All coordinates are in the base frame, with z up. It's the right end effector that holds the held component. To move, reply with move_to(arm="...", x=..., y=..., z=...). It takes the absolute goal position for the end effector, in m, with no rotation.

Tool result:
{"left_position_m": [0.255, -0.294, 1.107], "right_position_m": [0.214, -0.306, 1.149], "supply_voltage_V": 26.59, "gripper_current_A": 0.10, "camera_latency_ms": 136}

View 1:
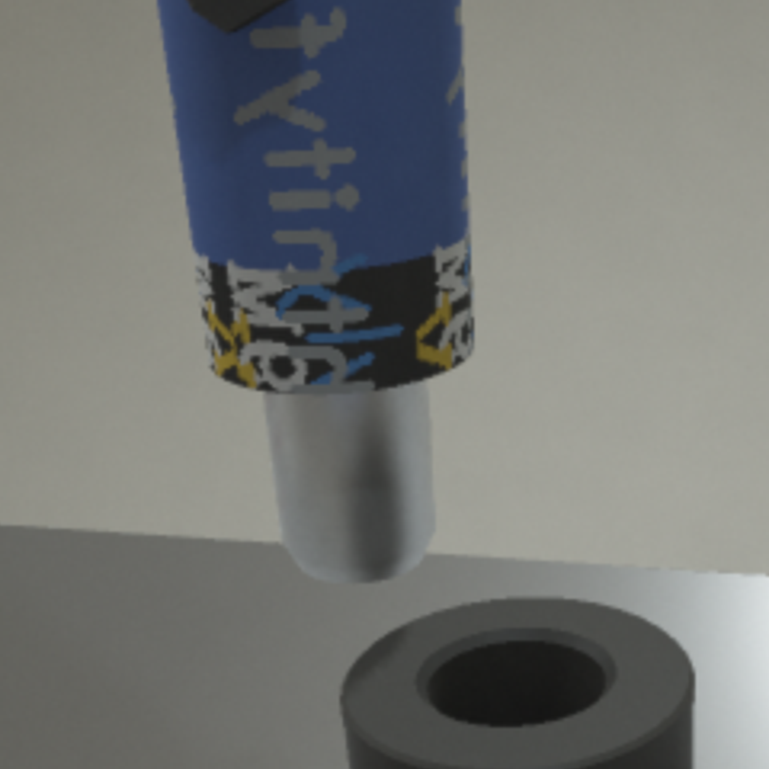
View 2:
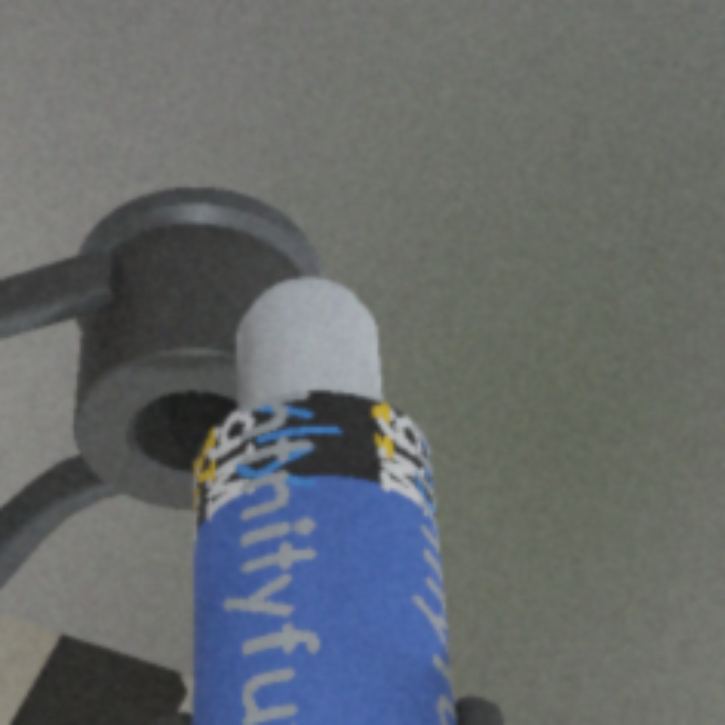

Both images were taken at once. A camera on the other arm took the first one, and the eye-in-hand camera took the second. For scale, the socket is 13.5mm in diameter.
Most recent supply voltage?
26.59 V
